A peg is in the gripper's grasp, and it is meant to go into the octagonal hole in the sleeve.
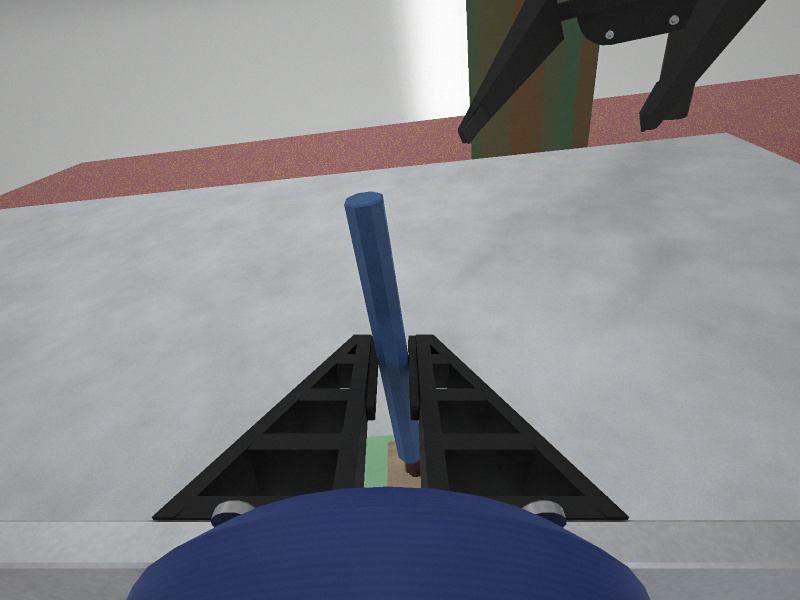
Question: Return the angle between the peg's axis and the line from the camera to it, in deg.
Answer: 36°
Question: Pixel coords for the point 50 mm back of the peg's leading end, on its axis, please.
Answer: (384, 308)
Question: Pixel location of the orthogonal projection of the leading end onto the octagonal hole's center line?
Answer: (414, 446)
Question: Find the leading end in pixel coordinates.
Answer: (411, 452)
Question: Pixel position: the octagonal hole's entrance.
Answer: (418, 463)
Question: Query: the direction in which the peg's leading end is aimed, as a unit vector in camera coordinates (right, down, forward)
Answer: [0.13, 0.82, 0.55]
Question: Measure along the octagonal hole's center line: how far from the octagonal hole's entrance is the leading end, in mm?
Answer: 8 mm
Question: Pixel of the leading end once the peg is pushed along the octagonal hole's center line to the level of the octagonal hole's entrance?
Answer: (414, 470)
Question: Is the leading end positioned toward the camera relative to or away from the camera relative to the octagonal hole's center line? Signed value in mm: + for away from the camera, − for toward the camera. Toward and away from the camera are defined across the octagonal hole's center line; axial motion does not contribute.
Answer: -2
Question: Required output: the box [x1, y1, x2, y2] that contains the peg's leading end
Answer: [398, 442, 423, 463]
